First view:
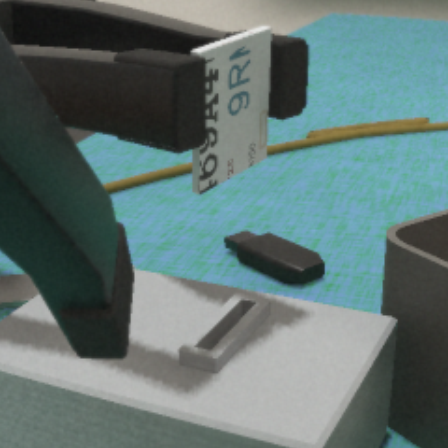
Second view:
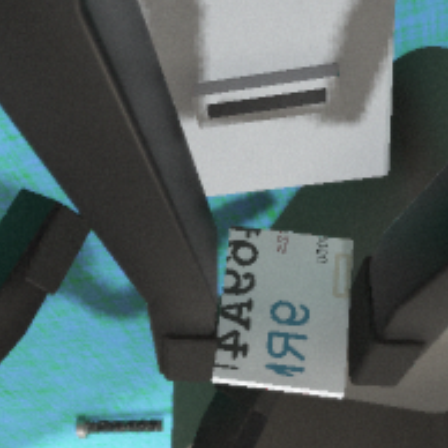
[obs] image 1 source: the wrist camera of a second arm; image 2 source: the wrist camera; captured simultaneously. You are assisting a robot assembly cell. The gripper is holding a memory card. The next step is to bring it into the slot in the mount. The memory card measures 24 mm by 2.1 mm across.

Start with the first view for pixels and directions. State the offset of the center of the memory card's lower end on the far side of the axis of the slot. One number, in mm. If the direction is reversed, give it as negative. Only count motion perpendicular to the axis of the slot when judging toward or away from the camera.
+3.6
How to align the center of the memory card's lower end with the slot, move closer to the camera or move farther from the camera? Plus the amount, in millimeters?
Closer, 3.6 mm
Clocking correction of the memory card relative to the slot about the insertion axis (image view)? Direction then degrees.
CCW 13 deg
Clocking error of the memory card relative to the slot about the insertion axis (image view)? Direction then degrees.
CW 13 deg
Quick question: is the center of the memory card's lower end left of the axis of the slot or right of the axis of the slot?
Right
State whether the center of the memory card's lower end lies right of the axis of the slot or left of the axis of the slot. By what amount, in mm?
Right, 1.7 mm
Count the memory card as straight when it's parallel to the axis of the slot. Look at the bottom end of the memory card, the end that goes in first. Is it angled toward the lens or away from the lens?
away
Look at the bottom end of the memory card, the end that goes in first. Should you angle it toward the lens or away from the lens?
toward
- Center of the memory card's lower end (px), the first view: (231, 175)
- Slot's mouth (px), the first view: (227, 323)
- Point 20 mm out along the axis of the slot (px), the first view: (225, 245)
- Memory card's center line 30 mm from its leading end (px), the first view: (233, 47)
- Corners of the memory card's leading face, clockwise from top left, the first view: (192, 192), (259, 156), (266, 158), (200, 195)
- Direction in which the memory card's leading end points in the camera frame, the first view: [-0.02, 0.79, 0.61]
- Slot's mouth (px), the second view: (266, 103)
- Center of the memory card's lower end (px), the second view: (291, 234)
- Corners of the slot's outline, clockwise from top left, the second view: (205, 105), (326, 87), (327, 102), (209, 118)
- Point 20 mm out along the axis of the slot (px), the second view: (268, 175)
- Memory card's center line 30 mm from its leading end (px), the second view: (278, 378)
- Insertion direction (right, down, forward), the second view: [0.03, -0.89, 0.45]
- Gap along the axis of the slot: 35.6 mm
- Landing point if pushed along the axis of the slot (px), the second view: (284, 100)
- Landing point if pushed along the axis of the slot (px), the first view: (233, 316)
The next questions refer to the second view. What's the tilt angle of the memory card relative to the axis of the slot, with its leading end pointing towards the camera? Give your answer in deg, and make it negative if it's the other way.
+6
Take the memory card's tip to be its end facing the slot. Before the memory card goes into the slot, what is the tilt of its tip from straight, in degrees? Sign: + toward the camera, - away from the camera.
+6°
